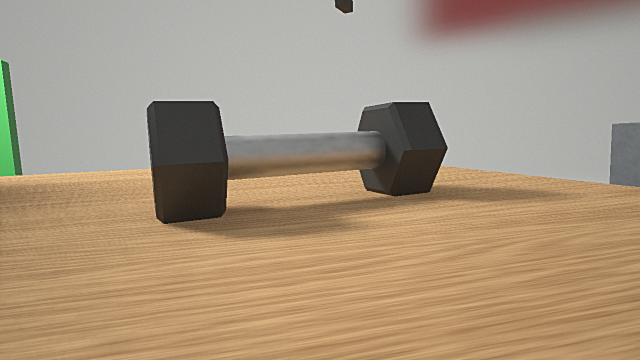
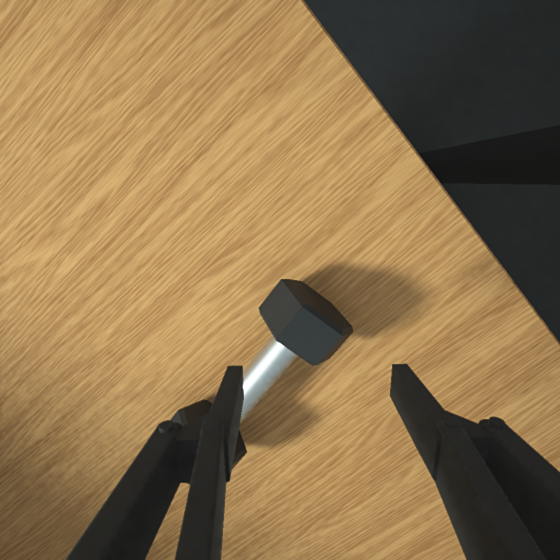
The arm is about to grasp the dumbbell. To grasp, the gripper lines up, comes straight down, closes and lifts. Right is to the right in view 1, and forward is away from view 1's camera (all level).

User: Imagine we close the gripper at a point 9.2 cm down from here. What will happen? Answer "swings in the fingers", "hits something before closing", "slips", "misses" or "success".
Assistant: slips
